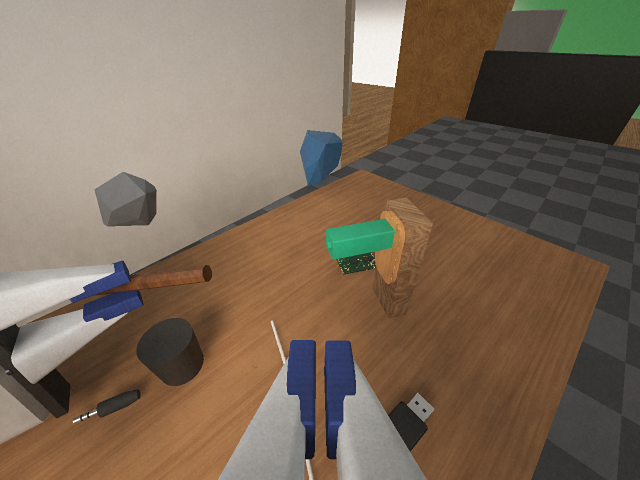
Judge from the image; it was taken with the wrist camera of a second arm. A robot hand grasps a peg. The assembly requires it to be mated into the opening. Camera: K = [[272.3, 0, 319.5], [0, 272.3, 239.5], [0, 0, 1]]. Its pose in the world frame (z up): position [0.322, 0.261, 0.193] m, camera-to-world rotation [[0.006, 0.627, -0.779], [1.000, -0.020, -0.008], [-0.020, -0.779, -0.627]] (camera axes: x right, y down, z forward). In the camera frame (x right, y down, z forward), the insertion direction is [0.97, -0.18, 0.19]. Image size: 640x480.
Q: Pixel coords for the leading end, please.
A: x=207, y=273
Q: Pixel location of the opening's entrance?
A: x=329, y=244
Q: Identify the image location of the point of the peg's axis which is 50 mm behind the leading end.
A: x=132, y=282
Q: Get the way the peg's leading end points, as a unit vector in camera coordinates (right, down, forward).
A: [0.98, -0.13, -0.15]
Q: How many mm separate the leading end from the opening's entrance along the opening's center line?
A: 75.7 mm
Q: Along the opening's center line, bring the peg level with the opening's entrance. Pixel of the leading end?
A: x=331, y=249
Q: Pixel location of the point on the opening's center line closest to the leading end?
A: x=207, y=267
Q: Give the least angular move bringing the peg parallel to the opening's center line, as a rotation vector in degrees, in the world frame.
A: [-10, -3, 17]
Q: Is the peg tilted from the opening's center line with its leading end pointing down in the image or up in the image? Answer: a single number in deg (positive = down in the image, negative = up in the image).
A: 3
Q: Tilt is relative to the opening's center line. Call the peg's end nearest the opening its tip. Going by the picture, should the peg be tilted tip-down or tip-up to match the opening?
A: tip-up
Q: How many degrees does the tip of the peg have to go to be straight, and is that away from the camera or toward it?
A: 19°, away from the camera
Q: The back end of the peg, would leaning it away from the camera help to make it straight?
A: No
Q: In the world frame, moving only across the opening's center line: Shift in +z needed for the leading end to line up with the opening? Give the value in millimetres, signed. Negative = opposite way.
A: 0.0
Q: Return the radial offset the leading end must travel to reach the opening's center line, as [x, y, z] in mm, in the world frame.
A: [-4.9, -1.3, 0.0]
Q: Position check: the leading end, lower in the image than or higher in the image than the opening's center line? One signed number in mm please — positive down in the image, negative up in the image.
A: 3.3
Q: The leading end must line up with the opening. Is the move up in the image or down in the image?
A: Up
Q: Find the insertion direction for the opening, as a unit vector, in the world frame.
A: [-0.25, 0.97, 0.00]
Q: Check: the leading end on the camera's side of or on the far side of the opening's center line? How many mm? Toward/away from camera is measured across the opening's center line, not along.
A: Hard to tell from this view: somewhere between 11.0 mm to the camera's side and 1.0 mm to the far side. I'd look again from closer, or from another side.
